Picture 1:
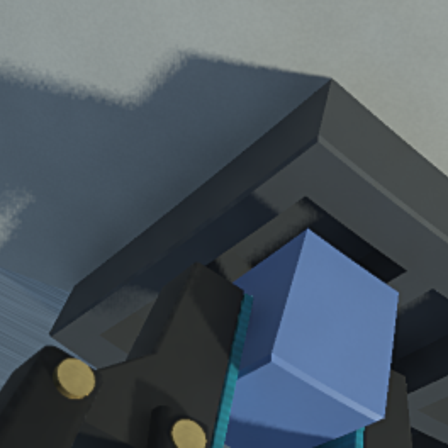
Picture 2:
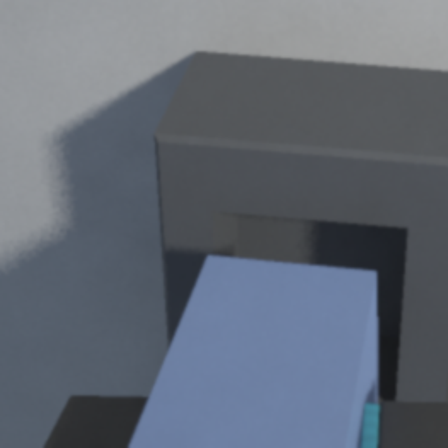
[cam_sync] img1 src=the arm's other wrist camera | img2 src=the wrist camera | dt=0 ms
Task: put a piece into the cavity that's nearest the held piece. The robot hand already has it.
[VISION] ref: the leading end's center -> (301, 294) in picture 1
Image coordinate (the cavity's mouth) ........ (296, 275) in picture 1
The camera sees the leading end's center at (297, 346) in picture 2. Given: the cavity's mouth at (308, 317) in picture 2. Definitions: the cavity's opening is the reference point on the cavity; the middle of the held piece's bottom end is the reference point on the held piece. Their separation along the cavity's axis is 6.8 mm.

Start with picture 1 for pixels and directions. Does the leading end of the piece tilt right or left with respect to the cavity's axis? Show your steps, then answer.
Leading end at (301, 294)
20 mm back along its center line: (277, 384)
If it were straight, that would be at (282, 386)
The difference has a component of 6.1 px left
At about 6.59 px/mm, that's 6.1 / 6.59 = 0.9 mm
Its rear end leans asin(0.9 / 20) = 3° that way, so its leading end points right
=> right

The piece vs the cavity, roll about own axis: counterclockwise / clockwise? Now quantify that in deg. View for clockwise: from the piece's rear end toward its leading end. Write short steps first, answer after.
Across its leading end, its midline runs from (259, 265) to (340, 321)
Matched to the cavity, that would run from (261, 264) to (339, 321)
So it's rolled about 2° counterclockwise
=> counterclockwise, 2°

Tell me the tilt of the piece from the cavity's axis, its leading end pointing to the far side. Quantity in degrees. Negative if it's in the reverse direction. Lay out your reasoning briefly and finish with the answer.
Leading end at (301, 294)
20 mm back along its center line: (277, 384)
If it were straight, that would be at (282, 386)
The difference has a component of 1.2 px to the near side
At about 3.18 px/mm, that's 1.2 / 3.18 = 0.4 mm
Its rear end leans asin(0.4 / 20) = 1° that way, so its leading end points to the far side
=> +1

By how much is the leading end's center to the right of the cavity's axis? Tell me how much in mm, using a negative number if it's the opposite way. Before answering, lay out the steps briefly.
Leading end at (301, 294), cavity at (296, 275)
Gap along the axis ≈ 6.8 mm
Pushed straight in, it lands at (306, 267)
Its miss has a component of 8.6 px right
Scale that way ≈ 5.5 px/mm
Offset = 8.6 / 5.5 = 1.6 mm
=> +1.6

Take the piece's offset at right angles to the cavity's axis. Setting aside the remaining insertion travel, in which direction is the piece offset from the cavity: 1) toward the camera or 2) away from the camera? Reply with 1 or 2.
1
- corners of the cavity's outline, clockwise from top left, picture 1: (193, 273), (305, 195), (407, 270), (289, 337)
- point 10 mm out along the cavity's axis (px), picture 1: (287, 315)
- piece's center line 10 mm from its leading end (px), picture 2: (276, 427)
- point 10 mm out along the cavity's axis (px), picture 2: (293, 389)
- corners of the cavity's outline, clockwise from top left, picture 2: (212, 211), (408, 227), (395, 412), (219, 397)
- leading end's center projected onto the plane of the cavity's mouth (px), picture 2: (307, 299)

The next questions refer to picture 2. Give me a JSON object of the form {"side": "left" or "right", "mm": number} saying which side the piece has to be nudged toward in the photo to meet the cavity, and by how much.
{"side": "right", "mm": 0.6}
